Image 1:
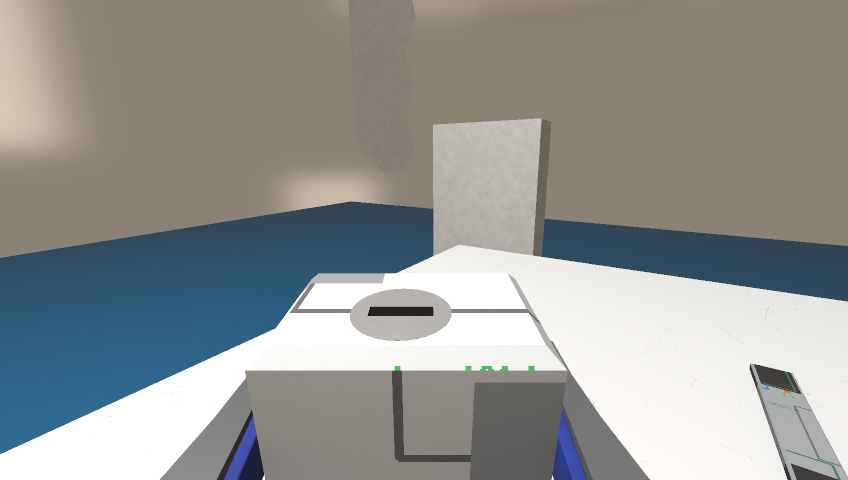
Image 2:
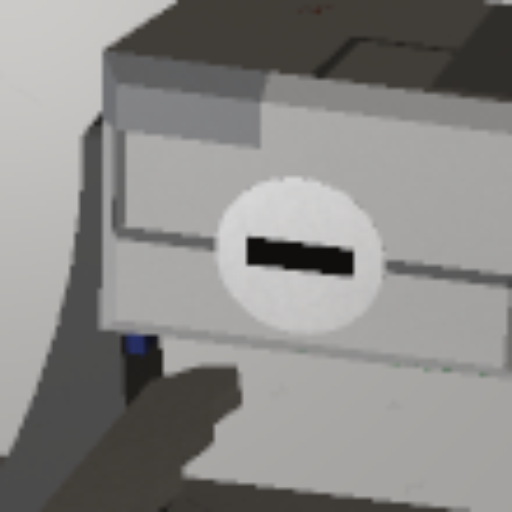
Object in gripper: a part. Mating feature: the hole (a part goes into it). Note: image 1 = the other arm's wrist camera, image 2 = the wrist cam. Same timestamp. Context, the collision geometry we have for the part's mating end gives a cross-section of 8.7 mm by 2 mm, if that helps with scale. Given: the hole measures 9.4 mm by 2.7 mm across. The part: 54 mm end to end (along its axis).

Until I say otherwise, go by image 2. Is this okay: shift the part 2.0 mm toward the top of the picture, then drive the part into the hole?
No. Turn the part 8 degrees clockwise, as seen from its back end. Then make that move, and slide it straight in.
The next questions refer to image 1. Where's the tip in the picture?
(394, 171)
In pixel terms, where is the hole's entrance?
(401, 311)
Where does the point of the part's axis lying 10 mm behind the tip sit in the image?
(392, 82)
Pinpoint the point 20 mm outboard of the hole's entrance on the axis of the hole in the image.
(397, 172)
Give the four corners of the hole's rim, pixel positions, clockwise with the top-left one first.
(370, 306), (433, 306), (433, 316), (367, 316)
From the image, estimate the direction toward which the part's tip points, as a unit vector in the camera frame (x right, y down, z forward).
[0.00, 0.95, 0.31]
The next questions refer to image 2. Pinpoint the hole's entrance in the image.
(300, 256)
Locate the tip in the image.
(221, 376)
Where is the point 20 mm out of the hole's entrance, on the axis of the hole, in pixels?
(226, 349)
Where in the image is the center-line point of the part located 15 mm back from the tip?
(151, 467)
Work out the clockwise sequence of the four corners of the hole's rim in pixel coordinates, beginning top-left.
(246, 235), (354, 249), (353, 277), (245, 264)
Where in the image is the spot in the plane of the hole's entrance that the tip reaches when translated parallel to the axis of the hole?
(296, 278)
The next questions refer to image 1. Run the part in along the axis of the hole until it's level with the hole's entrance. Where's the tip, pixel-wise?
(398, 318)
